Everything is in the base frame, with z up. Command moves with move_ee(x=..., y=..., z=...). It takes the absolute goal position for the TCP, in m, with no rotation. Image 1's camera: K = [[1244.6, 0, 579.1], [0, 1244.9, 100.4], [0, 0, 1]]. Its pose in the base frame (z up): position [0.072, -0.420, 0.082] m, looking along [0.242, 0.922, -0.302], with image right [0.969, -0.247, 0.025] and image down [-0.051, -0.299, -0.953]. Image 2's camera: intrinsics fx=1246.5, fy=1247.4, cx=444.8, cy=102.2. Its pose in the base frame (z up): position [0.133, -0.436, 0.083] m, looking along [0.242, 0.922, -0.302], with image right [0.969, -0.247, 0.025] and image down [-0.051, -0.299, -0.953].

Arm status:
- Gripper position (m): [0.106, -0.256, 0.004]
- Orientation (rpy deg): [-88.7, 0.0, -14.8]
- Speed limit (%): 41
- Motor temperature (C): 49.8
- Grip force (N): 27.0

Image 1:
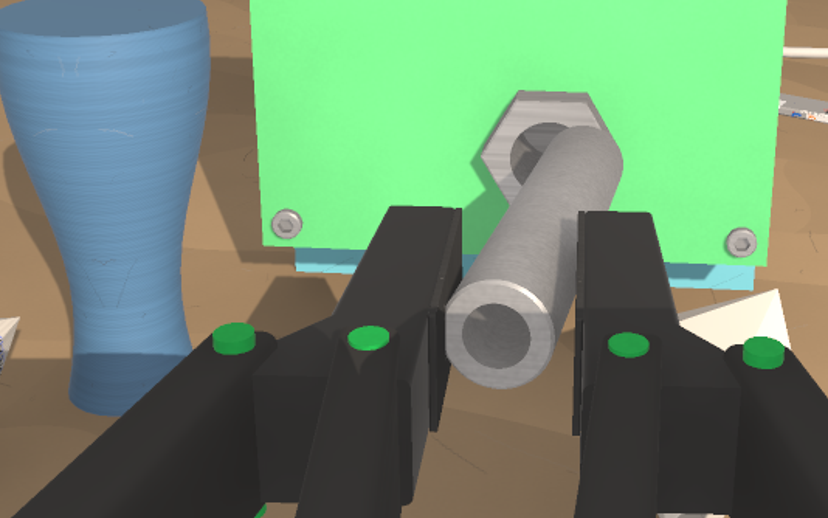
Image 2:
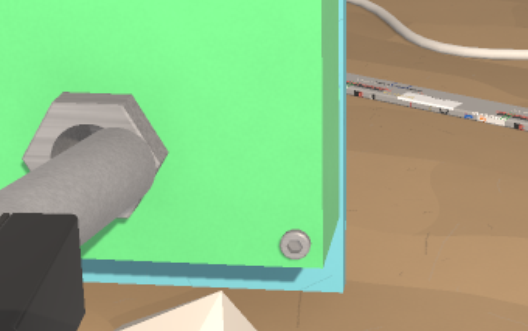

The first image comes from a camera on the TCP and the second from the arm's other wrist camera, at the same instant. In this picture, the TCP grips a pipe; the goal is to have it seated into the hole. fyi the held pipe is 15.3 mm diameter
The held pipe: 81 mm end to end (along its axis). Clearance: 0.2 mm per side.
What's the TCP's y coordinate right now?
-0.256 m
